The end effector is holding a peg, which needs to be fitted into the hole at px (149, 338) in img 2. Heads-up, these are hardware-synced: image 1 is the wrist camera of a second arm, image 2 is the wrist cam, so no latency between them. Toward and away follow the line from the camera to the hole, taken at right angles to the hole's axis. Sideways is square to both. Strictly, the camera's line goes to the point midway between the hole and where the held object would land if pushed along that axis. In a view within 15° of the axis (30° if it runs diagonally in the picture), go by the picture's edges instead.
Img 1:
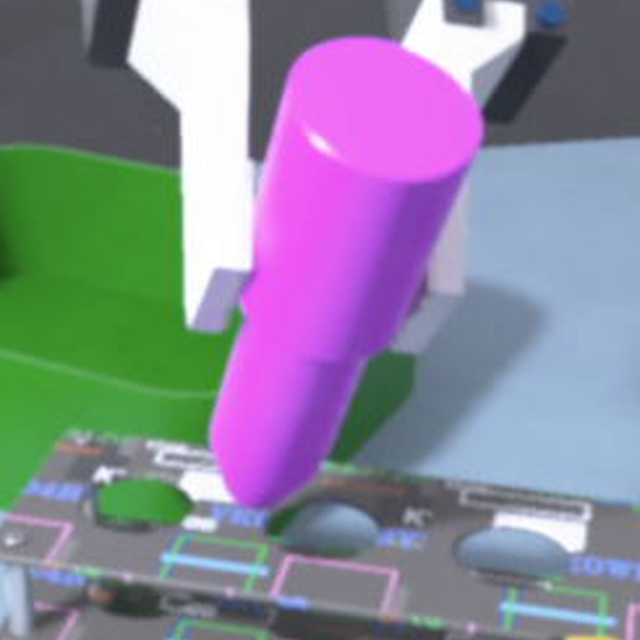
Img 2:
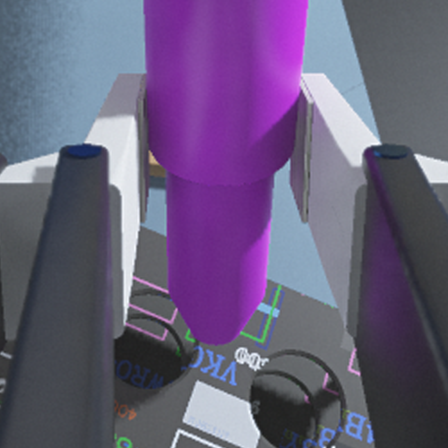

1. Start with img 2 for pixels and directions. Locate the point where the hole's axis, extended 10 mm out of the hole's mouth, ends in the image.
(154, 327)

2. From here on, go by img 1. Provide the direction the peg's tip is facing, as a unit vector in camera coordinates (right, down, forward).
[-0.22, 0.50, 0.84]

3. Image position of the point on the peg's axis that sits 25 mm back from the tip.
(282, 403)

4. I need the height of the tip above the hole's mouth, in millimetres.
12

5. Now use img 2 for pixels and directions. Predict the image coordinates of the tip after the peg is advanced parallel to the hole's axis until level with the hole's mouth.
(206, 336)

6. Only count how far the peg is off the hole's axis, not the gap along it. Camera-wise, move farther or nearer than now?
Nearer

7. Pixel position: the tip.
(215, 323)

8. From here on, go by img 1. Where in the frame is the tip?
(254, 483)

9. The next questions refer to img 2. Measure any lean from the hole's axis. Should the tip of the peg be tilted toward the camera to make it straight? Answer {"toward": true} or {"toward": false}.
{"toward": false}

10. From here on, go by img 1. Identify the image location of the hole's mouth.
(322, 526)

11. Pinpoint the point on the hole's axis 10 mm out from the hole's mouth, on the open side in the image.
(324, 483)

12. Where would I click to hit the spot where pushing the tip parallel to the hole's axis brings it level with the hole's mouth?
(253, 533)

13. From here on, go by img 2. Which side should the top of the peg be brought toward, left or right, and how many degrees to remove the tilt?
Right, 19°

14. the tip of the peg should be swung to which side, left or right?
left

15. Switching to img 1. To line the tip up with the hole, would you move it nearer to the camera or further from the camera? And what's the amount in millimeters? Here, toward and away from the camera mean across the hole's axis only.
3 mm further

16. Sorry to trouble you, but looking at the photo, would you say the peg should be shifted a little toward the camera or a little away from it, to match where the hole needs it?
away
